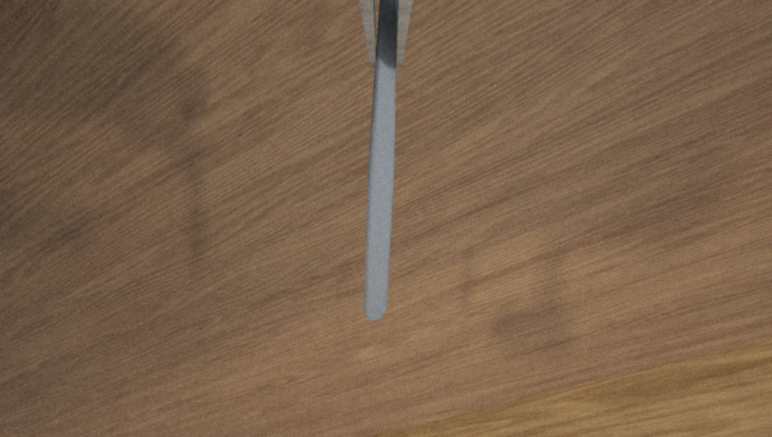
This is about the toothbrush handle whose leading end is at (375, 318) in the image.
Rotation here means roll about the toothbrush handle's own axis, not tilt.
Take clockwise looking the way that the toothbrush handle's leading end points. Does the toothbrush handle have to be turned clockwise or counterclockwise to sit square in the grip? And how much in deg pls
Clockwise, 26 deg
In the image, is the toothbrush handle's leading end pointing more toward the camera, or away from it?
Away
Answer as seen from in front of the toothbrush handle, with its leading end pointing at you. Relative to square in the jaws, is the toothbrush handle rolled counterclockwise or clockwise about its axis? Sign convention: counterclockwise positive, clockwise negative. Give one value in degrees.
-26
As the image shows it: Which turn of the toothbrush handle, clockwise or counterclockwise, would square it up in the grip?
Clockwise
